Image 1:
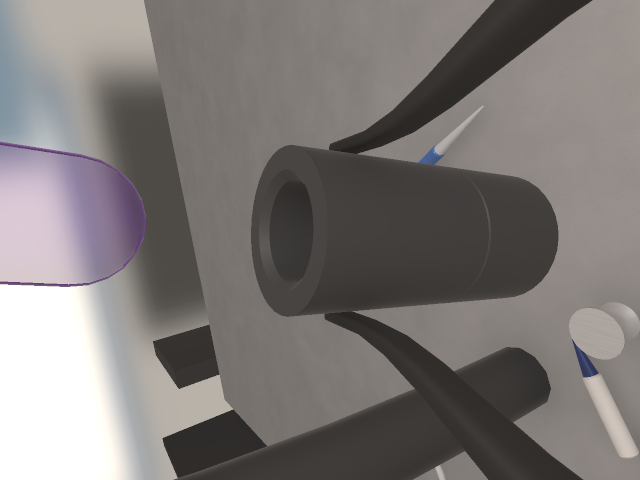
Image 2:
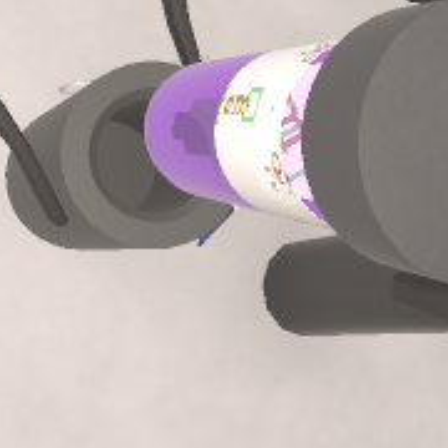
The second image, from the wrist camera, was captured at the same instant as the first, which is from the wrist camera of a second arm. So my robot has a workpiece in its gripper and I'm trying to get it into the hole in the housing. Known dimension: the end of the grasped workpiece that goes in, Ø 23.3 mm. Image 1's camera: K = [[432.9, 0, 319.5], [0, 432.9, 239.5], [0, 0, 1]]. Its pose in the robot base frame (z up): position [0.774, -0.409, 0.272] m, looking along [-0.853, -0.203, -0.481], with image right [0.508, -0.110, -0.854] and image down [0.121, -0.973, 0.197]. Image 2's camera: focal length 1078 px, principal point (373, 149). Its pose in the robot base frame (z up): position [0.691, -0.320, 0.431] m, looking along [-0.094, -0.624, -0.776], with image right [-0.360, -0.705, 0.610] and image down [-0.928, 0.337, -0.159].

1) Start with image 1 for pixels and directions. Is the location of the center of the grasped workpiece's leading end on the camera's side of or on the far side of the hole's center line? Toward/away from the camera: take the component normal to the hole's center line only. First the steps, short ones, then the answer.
Image 1: tip at (144, 227), hole at (282, 230)
Image 2: tip at (195, 128), hole at (157, 154)
Let g be the gap along the axis, d the offset away from image 1's camera, and s the offset downward in image 1
s ≈ 0.0 mm
In image 1 it looks 25.9 mm out along the axis: 0.9 g + 0.44 d = 25.9
In image 2 it looks -2.5 mm across the axis (down is positive): 0.98 d - 0.18 s = -2.5
Solving: g = 30.0 mm, d = -2.6 mm
So: Camera's side
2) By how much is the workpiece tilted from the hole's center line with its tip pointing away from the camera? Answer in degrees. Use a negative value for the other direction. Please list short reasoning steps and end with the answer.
If it were straight, the workpiece would be seen about 81° from end-on
It's seen about 86° from end-on
Its back end leans 86 - 81 = 5° away from the camera, so its tip points towards the camera
So: -5
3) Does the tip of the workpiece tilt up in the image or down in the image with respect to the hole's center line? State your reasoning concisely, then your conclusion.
Tip at (144, 227)
20 mm back along its center line: (16, 214)
If it were straight, that would be at (14, 223)
The difference has a component of 9.1 px up in the image
At about 6.04 px/mm, that's 9.1 / 6.04 = 1.5 mm
Its back end leans asin(1.5 / 20) = 4° that way, so its tip points down in the image
So: Down
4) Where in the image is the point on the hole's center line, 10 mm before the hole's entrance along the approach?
(241, 229)
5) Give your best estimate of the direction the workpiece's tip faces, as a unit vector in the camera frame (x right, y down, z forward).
[0.90, 0.09, 0.43]
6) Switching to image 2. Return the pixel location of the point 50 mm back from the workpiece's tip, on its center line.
(295, 132)
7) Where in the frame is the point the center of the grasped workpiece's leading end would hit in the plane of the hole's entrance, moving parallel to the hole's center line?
(151, 143)
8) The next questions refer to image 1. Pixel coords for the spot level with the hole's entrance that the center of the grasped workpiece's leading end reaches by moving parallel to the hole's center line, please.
(287, 231)
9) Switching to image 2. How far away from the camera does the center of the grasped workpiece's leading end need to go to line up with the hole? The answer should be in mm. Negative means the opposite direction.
0.4
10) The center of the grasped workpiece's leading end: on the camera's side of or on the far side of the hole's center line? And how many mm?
Camera's side, 0.4 mm
